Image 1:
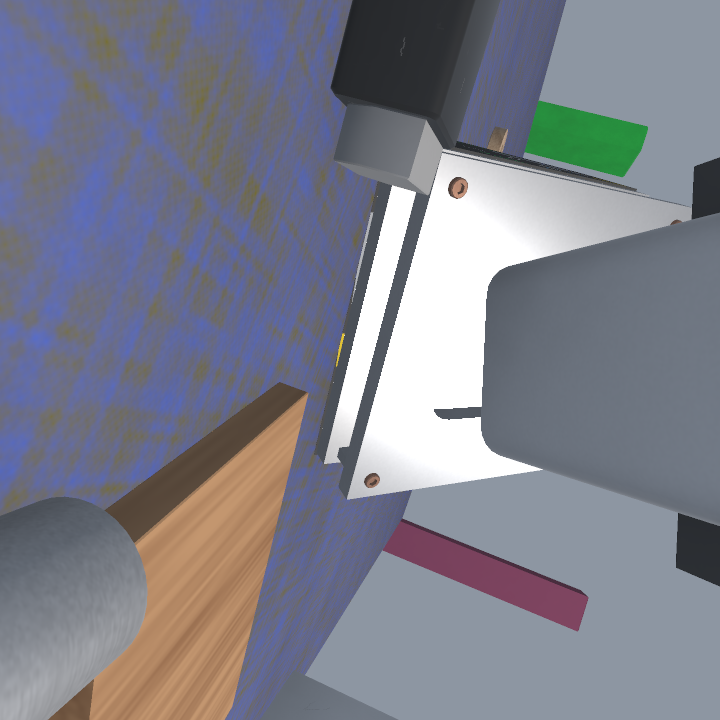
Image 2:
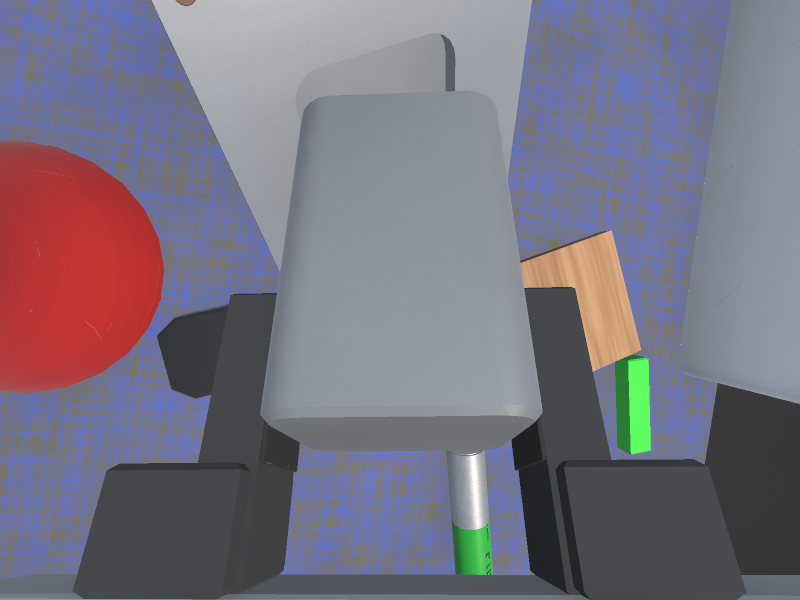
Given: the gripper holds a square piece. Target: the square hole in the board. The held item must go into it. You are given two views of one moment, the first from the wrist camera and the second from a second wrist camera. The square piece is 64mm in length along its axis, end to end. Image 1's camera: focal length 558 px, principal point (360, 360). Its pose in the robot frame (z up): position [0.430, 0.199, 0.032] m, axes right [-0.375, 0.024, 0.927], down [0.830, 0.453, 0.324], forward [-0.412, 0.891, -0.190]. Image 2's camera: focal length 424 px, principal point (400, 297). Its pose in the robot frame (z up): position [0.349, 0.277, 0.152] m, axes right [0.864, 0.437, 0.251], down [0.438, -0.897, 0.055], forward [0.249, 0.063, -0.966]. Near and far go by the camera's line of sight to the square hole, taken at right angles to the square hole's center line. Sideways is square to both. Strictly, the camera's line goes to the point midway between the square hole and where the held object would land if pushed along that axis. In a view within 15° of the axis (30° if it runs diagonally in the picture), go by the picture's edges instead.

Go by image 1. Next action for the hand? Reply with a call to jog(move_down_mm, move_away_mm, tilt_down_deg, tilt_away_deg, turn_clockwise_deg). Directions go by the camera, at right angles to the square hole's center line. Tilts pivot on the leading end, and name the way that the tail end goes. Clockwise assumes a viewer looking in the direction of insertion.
jog(2.1, 0.9, 20, 22, 0)
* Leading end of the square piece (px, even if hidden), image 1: (560, 363)
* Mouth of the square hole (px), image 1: (517, 345)
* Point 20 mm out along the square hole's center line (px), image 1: (577, 386)
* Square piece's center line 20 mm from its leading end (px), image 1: (629, 366)
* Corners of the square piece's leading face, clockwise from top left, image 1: (489, 269), (633, 284), (625, 449), (481, 450)
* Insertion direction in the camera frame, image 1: [-0.44, -0.47, 0.76]
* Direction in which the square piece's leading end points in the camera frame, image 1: [-0.32, -0.02, 0.95]
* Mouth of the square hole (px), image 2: (385, 135)
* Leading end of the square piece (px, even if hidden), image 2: (401, 164)
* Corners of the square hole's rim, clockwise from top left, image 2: (287, 77), (455, 25), (453, 174), (329, 222)
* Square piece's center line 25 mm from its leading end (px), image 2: (402, 251)
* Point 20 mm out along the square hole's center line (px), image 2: (421, 174)
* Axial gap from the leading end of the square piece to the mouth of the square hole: 13.8 mm
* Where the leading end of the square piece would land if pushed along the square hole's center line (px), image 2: (378, 137)
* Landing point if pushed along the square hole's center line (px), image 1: (520, 337)
